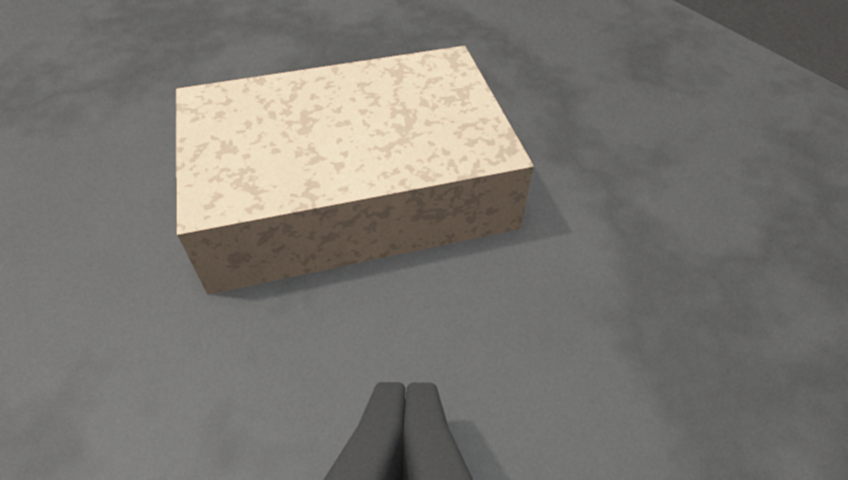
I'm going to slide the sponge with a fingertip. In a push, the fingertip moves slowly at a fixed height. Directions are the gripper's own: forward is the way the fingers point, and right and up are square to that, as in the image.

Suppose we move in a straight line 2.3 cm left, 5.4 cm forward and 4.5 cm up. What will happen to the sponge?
It slides, and turns clockwise by about 15° (seen from above).

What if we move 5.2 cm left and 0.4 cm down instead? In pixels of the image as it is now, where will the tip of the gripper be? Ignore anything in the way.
(177, 432)
